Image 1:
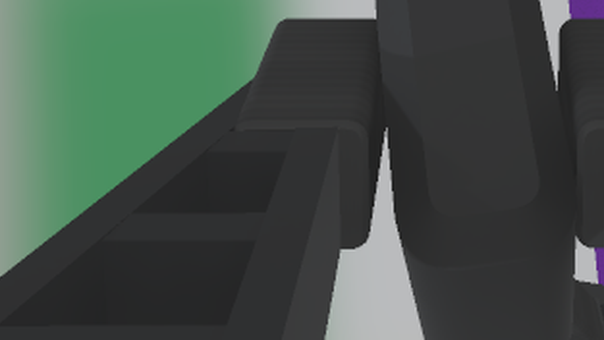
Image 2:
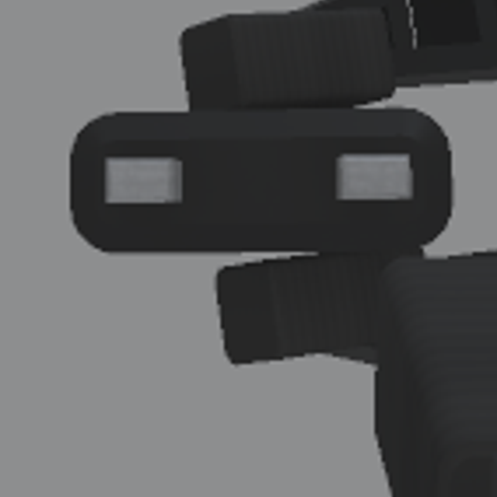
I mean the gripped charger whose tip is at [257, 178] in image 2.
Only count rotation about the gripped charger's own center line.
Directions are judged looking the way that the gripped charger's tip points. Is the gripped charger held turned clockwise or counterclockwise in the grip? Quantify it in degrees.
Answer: 8 degrees counterclockwise
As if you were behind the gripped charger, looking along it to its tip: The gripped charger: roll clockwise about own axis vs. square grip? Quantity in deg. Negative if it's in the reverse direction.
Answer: -8
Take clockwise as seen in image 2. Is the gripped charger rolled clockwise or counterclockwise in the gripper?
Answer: clockwise
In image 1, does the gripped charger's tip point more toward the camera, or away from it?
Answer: away
